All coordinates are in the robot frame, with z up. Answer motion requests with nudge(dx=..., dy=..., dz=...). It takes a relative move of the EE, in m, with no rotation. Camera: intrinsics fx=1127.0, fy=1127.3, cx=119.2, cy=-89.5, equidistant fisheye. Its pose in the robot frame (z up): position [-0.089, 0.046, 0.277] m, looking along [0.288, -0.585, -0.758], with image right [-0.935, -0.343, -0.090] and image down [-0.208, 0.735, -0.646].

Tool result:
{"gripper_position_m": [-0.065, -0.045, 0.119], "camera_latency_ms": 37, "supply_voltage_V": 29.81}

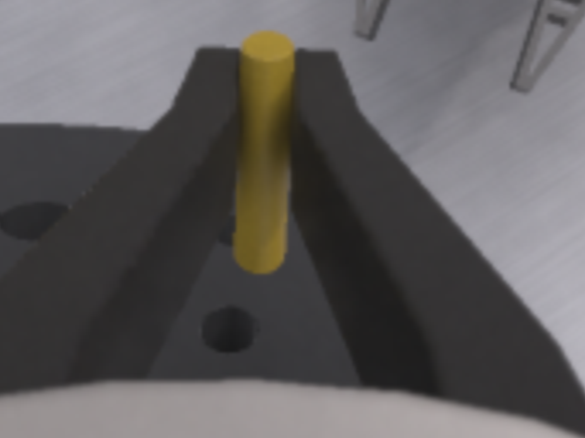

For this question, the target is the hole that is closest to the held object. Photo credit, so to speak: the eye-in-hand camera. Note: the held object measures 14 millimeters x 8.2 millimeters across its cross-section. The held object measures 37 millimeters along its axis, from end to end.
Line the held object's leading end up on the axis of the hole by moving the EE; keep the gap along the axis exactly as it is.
nudge(dx=0.006, dy=-0.003, dz=-0.003)
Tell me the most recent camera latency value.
37 ms
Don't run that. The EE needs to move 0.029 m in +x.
nudge(dx=0.029, dy=0.000, dz=0.000)
